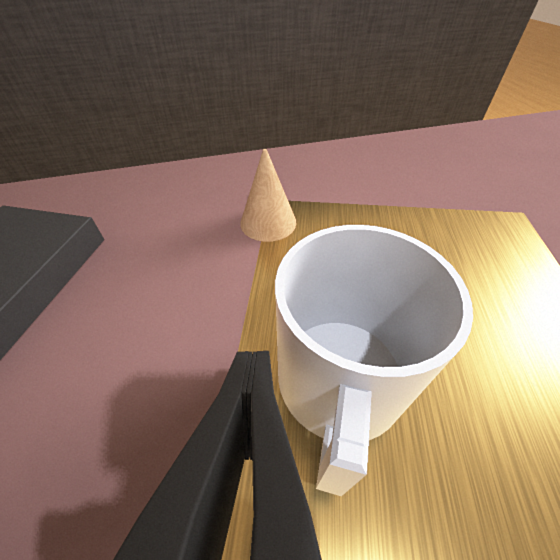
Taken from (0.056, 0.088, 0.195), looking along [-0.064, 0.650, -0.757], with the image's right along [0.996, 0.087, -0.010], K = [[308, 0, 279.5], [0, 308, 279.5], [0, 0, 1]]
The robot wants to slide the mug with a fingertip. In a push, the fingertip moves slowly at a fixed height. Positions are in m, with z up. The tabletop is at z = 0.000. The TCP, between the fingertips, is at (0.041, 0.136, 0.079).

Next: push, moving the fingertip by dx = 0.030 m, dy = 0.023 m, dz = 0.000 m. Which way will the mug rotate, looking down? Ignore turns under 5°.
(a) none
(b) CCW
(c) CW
a

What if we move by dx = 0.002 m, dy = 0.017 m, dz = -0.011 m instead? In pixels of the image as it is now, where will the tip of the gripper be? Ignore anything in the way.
(264, 352)

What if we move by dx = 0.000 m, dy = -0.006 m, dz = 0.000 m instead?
(251, 394)
